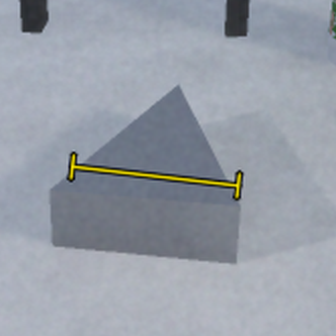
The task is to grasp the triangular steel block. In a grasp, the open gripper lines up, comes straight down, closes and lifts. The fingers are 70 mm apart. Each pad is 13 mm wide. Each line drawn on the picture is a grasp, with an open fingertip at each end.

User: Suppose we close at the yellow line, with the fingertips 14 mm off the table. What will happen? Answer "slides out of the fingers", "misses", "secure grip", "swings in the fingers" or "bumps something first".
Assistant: secure grip
